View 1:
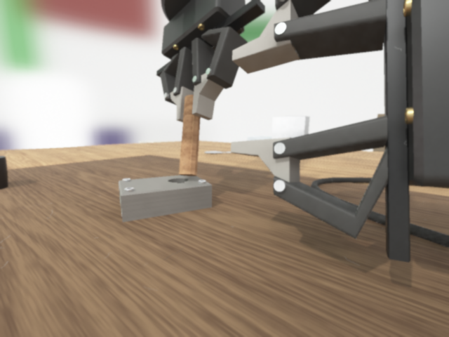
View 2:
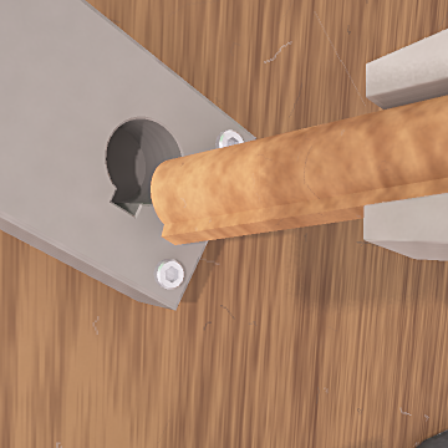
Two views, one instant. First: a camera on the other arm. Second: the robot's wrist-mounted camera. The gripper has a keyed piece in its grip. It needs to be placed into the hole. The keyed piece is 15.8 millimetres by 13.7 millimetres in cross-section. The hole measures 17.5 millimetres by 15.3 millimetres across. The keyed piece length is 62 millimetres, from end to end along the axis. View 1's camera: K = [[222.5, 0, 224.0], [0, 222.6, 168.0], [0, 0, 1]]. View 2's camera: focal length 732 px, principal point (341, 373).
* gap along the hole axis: 3.9 mm
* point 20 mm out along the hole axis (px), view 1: (177, 154)
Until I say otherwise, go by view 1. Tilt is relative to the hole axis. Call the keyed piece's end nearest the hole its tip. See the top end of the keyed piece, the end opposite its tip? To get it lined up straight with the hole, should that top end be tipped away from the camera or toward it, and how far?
Toward the camera, 18 degrees.
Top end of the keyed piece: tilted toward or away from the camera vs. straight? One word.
away
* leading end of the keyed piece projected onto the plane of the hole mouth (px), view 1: (187, 180)
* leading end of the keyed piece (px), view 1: (187, 175)
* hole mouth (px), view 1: (178, 180)
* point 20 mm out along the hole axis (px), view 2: (201, 158)
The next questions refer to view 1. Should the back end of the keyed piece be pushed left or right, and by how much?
Left, 6°
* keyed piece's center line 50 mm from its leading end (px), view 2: (417, 151)
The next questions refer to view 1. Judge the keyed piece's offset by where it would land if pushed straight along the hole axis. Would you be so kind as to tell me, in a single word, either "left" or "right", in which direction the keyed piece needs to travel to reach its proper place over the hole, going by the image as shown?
left
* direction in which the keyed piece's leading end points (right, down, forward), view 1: [-0.05, 0.99, -0.15]
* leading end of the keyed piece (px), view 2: (178, 197)
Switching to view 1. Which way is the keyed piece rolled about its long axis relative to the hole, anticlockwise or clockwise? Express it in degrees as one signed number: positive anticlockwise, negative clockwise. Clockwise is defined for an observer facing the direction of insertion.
4
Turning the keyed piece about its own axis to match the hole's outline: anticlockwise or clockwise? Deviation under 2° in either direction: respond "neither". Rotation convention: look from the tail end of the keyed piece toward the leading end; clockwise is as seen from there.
clockwise
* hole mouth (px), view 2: (146, 162)
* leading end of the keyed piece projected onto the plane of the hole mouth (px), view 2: (168, 197)
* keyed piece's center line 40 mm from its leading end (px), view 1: (191, 125)
